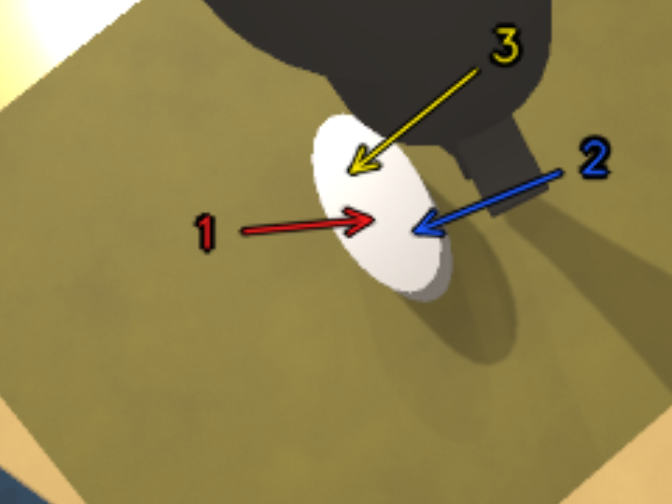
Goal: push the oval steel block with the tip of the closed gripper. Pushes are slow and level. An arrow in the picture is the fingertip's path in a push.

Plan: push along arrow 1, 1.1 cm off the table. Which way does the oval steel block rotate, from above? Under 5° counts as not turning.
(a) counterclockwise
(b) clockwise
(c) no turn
c
